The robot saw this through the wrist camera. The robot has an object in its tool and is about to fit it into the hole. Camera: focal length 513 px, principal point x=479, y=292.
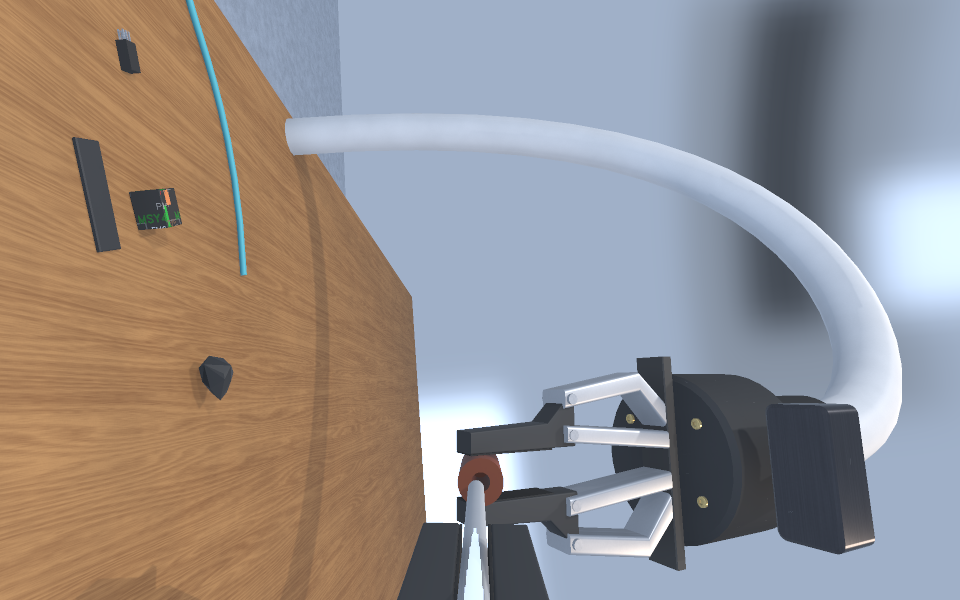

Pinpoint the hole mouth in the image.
x=480, y=482

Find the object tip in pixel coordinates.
x=475, y=488

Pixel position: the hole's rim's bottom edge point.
x=480, y=492

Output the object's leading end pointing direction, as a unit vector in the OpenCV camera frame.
[0.00, 0.18, 0.98]

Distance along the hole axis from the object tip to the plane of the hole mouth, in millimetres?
Unclear when looking along the axis: probably 0 to 19 mm. A side view would settle it.

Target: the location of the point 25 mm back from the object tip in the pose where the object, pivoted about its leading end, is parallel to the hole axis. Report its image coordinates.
x=475, y=504

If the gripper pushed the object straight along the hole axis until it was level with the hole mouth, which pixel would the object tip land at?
x=476, y=486

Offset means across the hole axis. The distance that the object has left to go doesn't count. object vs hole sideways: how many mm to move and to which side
1.7 mm, right

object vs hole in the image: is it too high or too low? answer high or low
low
